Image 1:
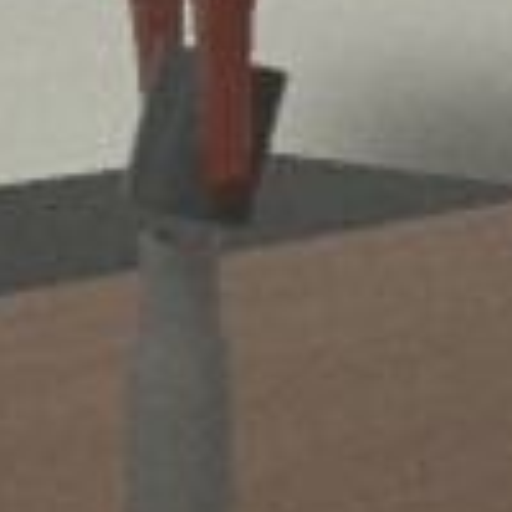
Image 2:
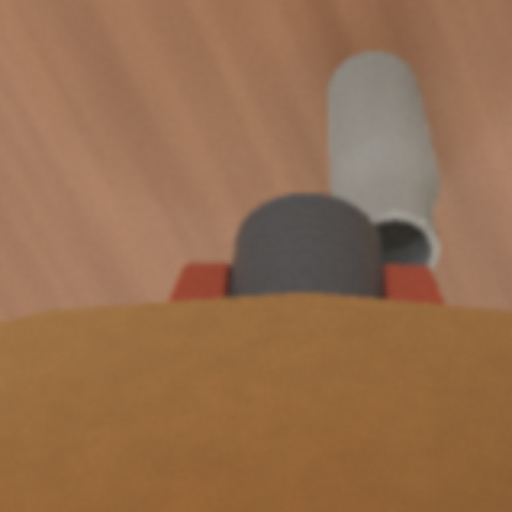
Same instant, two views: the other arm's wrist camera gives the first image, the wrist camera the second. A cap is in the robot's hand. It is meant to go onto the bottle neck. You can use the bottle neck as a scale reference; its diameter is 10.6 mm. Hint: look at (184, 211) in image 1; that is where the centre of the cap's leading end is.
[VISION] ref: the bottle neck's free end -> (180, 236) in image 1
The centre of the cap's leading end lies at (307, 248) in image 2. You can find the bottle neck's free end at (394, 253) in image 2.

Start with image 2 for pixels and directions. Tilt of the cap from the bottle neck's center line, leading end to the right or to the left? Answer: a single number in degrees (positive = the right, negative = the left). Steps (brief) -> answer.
Leading end at (307, 248)
10 mm back along its center line: (306, 311)
If it were straight, that would be at (307, 291)
The difference has a component of 2.5 px to the left
At about 9.56 px/mm, that's 2.5 / 9.56 = 0.3 mm
Its rear end leans asin(0.3 / 10) = 2° that way, so its leading end points to the right
Answer: 2
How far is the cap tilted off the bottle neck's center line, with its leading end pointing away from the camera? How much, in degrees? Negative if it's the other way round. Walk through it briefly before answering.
If it were straight, the cap would be seen about 27° from end-on
It's seen about 42° from end-on
Its rear end leans 42 - 27 = 15° further from the camera, so its leading end points nearer to the camera
Answer: -15
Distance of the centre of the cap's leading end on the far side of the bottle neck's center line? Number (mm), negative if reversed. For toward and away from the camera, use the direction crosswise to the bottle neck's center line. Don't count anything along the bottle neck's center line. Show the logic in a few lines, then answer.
Image 2: leading end at (307, 248), bottle neck at (394, 253)
Image 1: leading end at (184, 211), bottle neck at (180, 236)
Let g be the gap along the axis, d the offset away from image 2's camera, and s the offset to the right in image 2
s ≈ -9.8 mm
In image 2 it looks -1.8 mm out along the axis: 0.46 g + 0.88 d + 0.07 s = -1.8
In image 1 it looks 2.9 mm out along the axis: 0.98 g + 0.07 d + 0.16 s = 2.9
Solving: g = 4.8 mm, d = -3.8 mm
Answer: -3.8
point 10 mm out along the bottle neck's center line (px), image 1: (180, 157)
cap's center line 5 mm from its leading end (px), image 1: (194, 171)
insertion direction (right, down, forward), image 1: [0.01, 0.92, 0.39]
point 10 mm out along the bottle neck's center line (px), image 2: (399, 295)
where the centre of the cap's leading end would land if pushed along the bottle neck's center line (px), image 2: (308, 228)
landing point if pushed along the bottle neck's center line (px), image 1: (184, 251)
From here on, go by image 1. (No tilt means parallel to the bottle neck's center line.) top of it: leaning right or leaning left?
right
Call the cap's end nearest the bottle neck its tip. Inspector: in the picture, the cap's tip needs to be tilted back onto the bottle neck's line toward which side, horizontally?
Right
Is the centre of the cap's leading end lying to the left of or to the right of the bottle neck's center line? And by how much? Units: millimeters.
0.5 mm right
